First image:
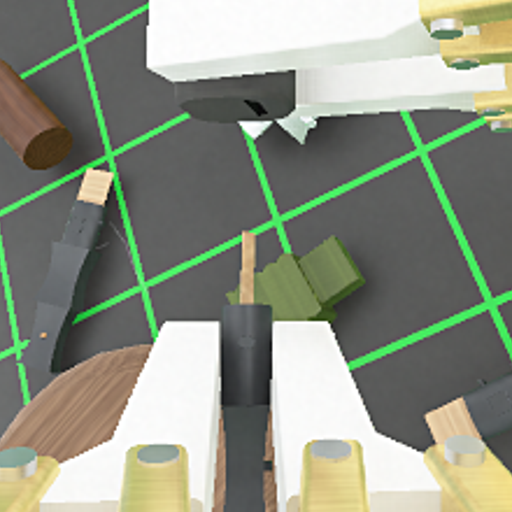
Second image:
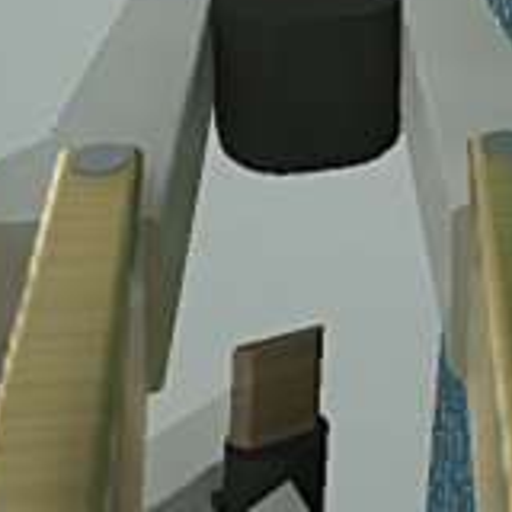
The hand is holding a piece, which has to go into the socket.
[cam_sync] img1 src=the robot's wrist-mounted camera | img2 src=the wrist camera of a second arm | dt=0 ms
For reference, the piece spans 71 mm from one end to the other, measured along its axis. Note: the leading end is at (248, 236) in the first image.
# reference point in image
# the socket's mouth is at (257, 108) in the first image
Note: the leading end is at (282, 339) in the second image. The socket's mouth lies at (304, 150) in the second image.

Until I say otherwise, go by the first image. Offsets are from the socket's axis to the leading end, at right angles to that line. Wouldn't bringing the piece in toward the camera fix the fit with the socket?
No
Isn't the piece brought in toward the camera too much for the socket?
Yes
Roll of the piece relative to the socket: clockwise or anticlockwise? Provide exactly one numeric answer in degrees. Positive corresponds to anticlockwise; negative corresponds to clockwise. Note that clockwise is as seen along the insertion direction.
-13
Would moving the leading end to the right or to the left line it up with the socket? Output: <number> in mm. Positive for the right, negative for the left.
1
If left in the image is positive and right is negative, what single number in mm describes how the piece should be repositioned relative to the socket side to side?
-1 mm
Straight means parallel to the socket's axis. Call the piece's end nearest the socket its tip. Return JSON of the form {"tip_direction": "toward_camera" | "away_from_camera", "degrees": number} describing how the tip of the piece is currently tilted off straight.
{"tip_direction": "away_from_camera", "degrees": 4}
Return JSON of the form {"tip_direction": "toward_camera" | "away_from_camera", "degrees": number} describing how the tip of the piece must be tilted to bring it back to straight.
{"tip_direction": "toward_camera", "degrees": 4}
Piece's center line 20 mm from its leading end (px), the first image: (246, 352)
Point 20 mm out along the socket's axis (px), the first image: (256, 214)
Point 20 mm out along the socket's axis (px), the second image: (306, 307)
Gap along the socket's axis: 24 mm
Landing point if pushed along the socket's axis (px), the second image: (280, 150)
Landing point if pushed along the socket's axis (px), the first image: (249, 104)
